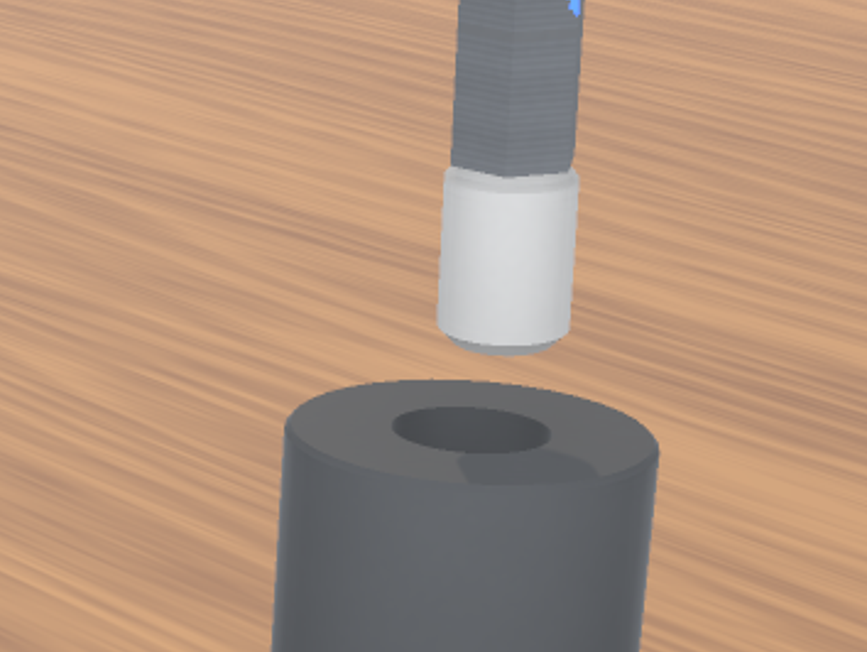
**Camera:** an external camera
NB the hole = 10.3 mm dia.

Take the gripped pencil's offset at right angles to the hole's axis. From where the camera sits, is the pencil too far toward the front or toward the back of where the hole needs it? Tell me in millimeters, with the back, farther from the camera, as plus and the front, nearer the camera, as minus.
+2 mm

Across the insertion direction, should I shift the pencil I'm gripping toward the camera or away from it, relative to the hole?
I should shift it toward the camera.

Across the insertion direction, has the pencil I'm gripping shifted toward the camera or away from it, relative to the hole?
It has shifted away from the camera.

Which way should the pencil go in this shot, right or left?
It should go left.

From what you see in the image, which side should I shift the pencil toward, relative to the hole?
The left

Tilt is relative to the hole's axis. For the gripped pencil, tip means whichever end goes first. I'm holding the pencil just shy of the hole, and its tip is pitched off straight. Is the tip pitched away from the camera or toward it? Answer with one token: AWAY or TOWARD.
AWAY
